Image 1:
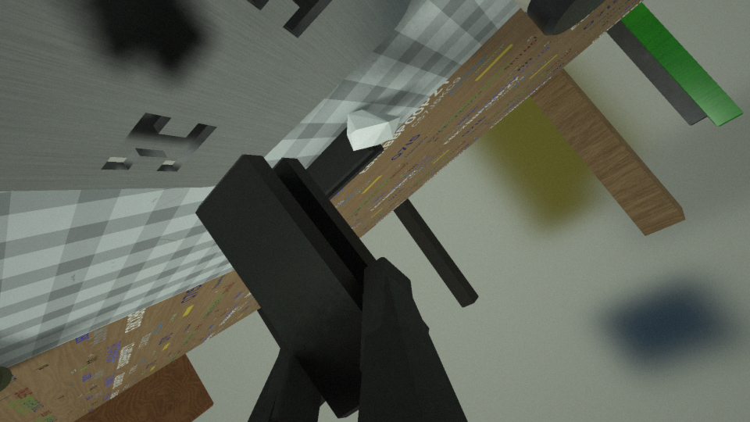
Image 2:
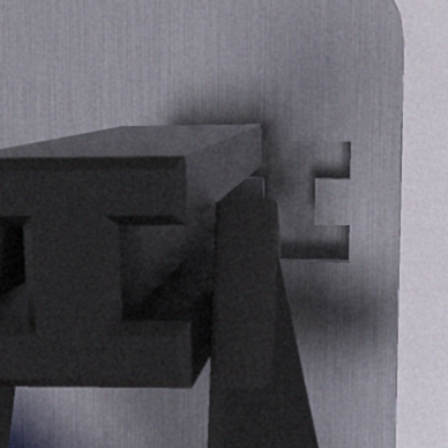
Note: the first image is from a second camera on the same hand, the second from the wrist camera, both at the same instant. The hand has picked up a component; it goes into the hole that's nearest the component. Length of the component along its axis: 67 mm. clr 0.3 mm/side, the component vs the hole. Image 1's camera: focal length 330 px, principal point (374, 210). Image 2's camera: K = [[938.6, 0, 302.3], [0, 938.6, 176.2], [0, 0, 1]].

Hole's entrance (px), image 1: (163, 146)
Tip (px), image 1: (247, 180)
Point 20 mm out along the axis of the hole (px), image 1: (196, 199)
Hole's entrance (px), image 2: (289, 201)
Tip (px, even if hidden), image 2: (194, 193)
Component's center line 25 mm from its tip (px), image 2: (162, 215)
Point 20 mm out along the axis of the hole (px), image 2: (286, 217)
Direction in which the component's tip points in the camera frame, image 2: [0.07, -0.10, 0.99]
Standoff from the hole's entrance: 24.6 mm
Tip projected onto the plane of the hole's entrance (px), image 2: (210, 178)
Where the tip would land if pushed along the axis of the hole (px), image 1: (205, 115)
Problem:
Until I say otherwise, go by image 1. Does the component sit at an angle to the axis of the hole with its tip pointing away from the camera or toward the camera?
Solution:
Away
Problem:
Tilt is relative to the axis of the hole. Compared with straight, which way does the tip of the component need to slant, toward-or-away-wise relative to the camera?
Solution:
Toward the camera
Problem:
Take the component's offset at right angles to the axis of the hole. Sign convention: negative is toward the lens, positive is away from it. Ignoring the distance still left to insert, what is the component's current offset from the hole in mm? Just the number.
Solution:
-6.1
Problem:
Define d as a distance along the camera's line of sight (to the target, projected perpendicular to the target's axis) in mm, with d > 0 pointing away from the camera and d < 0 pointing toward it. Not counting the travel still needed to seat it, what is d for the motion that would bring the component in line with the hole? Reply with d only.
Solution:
6.1
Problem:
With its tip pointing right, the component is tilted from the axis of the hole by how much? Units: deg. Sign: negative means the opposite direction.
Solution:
-2.9
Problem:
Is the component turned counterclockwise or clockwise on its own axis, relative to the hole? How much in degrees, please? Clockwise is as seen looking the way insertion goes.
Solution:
1.5° counterclockwise
